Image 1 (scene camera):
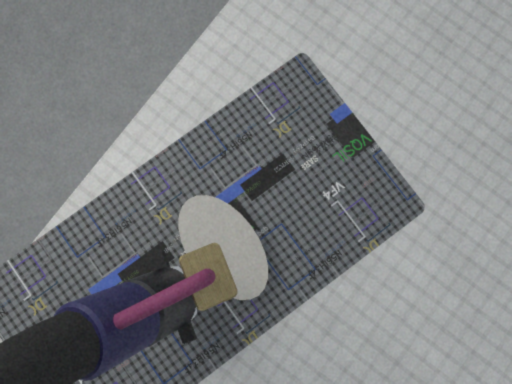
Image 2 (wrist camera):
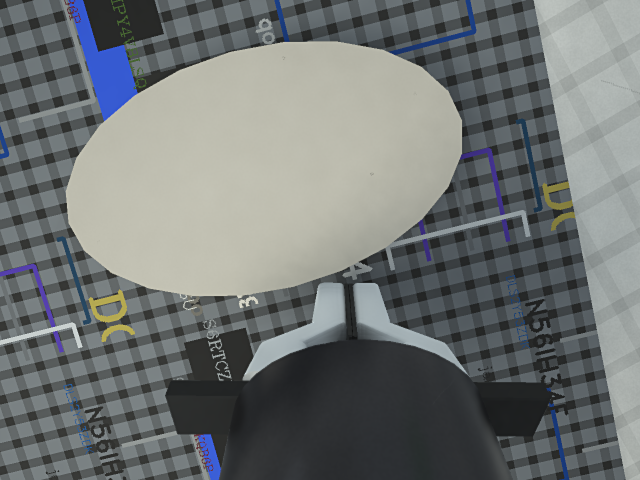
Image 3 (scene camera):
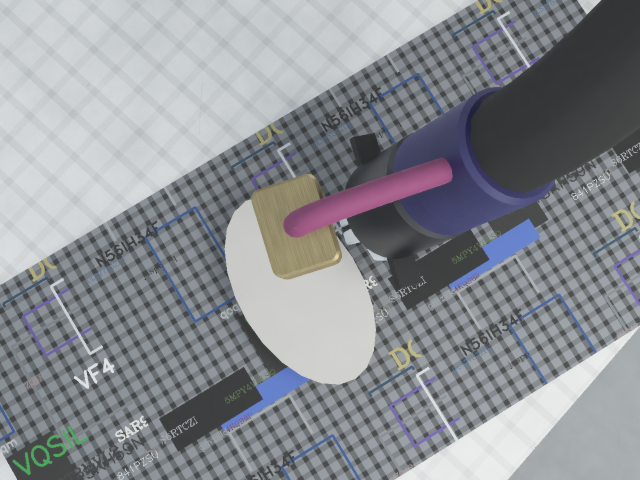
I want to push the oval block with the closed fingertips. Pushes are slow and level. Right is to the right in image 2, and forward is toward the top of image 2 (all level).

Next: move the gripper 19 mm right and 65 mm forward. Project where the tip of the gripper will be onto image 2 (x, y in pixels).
(400, 130)

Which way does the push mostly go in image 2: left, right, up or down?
up

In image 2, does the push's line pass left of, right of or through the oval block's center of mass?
Right of it

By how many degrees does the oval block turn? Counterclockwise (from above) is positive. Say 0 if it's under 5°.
35
